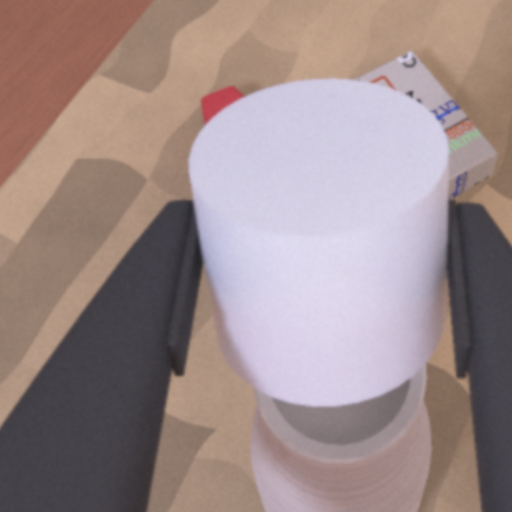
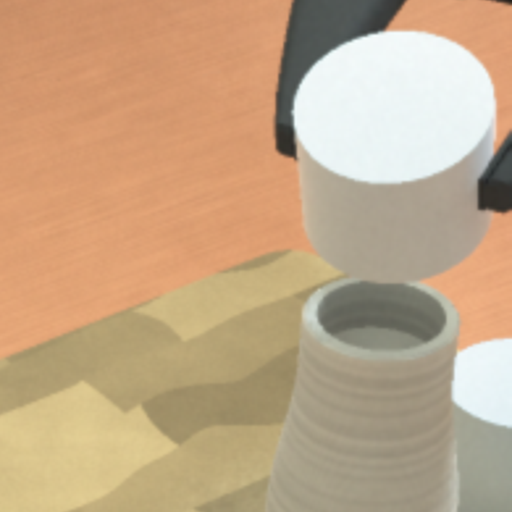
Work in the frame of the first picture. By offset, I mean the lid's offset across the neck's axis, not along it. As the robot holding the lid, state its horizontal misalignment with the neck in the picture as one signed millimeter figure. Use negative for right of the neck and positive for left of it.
+1 mm

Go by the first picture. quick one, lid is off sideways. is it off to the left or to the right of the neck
to the left

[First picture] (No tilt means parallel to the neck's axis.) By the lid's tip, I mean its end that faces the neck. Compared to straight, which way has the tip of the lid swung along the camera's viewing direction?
Toward the camera

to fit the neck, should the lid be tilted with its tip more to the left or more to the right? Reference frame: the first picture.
left

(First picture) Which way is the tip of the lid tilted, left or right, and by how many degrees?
Right, 2 degrees

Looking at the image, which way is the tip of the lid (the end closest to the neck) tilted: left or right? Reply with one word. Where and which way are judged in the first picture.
right

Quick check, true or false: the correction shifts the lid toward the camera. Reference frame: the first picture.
True

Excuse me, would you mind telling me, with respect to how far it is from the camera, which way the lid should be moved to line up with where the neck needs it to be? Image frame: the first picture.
Nearer the camera
